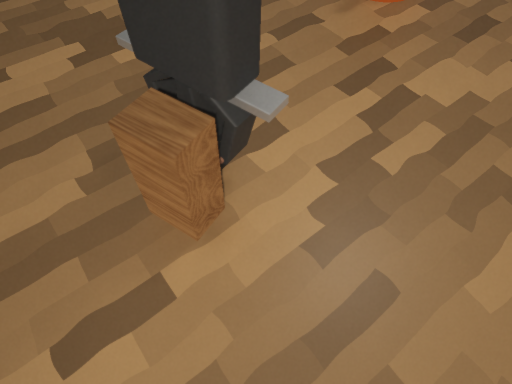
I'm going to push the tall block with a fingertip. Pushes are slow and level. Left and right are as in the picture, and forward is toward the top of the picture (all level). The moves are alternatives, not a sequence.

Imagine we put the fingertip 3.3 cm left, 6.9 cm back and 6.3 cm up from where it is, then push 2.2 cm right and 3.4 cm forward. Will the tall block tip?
Yes.

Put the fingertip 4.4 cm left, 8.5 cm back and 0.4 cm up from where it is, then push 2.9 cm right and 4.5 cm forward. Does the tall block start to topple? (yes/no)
no

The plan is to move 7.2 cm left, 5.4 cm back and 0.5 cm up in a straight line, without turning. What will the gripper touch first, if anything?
The tall block

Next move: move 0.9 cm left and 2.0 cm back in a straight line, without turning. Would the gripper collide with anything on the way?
Yes.

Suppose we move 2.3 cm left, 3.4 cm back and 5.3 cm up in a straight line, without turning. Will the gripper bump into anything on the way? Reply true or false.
true
